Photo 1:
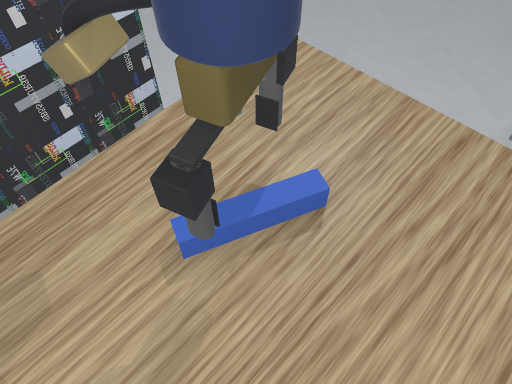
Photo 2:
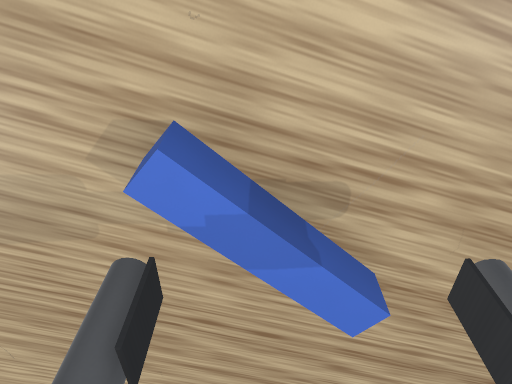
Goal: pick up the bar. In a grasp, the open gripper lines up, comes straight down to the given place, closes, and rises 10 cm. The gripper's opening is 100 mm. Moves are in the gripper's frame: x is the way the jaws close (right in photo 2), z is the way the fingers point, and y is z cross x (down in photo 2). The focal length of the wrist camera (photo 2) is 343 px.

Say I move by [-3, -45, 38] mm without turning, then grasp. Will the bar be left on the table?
Yes
